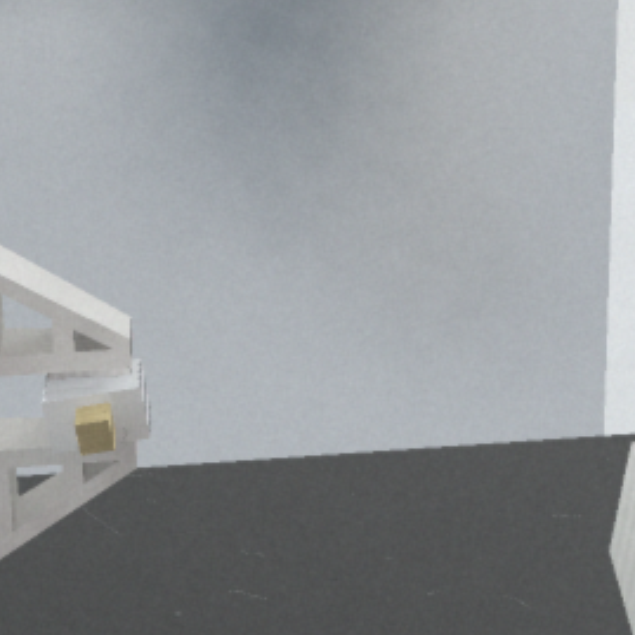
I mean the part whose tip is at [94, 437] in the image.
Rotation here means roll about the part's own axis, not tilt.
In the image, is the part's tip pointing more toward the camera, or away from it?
Toward
